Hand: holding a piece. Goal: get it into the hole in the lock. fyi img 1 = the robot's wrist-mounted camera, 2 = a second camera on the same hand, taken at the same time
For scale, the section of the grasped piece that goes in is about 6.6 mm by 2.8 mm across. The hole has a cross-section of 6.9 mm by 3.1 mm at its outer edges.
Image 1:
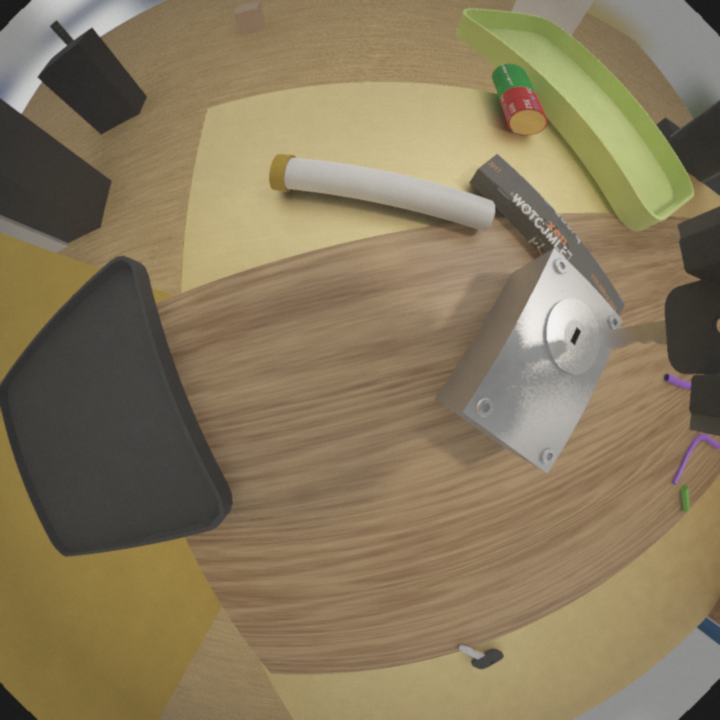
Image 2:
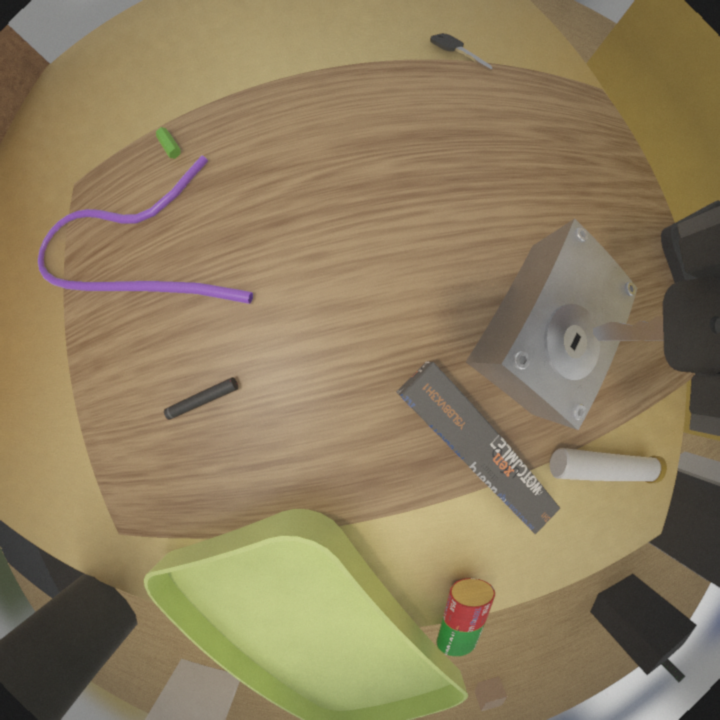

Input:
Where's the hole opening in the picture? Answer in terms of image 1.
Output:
(575, 336)
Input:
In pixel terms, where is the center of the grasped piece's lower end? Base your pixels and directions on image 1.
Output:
(596, 342)
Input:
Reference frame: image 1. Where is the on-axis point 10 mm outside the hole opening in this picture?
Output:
(592, 334)
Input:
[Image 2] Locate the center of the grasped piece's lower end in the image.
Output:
(595, 331)
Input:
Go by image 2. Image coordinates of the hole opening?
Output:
(575, 341)
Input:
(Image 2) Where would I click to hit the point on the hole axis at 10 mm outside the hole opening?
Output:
(592, 340)
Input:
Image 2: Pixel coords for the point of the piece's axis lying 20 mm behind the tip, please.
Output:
(636, 329)
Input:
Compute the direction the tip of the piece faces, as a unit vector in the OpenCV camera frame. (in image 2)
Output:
[0.02, -0.04, 1.00]
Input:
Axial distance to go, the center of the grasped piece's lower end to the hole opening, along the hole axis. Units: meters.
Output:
0.0118 m
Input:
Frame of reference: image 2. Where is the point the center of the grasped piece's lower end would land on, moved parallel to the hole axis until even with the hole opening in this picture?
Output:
(575, 333)
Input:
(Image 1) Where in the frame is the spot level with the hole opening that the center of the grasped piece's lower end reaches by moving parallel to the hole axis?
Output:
(576, 344)
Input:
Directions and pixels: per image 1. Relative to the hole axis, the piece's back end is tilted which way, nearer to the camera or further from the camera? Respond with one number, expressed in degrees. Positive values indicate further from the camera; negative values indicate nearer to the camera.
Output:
+1
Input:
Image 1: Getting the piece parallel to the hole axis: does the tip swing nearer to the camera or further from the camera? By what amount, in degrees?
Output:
1 degree further
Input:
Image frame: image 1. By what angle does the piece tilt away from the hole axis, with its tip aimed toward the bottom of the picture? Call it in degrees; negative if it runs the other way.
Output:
+2
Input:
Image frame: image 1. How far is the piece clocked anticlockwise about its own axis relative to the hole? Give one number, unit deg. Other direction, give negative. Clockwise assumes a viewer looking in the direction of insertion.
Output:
+34
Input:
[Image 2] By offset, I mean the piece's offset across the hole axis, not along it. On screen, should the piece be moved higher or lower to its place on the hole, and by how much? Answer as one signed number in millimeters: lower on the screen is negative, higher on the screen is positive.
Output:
-3.1 mm
